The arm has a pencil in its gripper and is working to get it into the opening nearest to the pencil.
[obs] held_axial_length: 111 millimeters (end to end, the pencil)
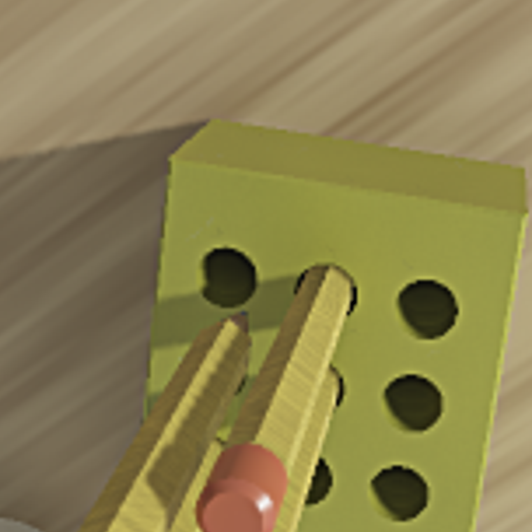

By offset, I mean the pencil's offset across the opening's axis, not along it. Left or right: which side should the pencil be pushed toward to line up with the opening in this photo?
left
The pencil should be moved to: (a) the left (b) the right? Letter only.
a
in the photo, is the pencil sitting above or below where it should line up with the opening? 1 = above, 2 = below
2
